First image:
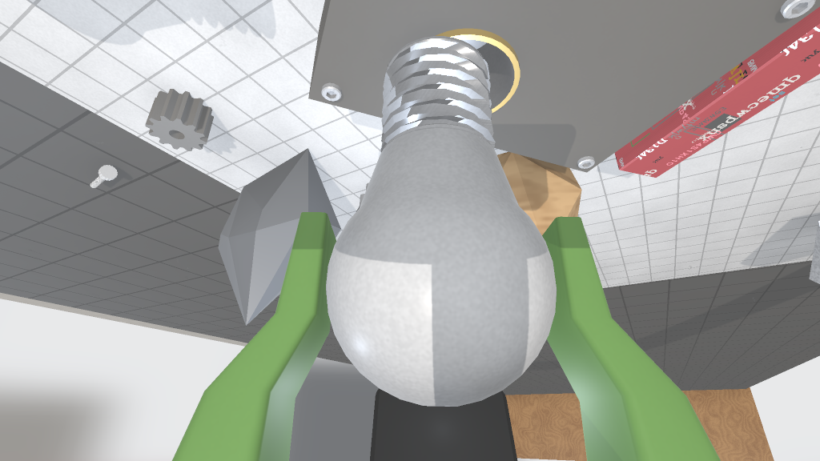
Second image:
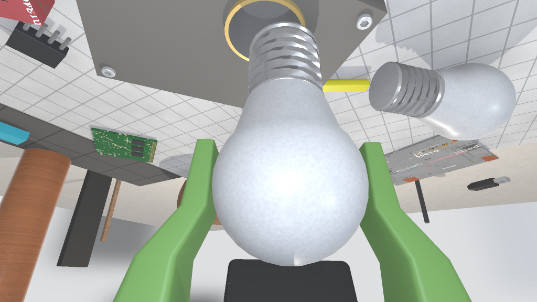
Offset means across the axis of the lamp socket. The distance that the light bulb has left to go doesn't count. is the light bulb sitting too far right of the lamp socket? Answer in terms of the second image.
yes
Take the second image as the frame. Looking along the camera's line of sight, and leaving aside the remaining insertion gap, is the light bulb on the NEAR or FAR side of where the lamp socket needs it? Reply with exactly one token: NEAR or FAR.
FAR
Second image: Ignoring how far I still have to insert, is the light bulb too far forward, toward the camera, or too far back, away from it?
It's too far back.
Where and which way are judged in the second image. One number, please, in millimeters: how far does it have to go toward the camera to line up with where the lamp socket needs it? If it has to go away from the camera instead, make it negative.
+5 mm
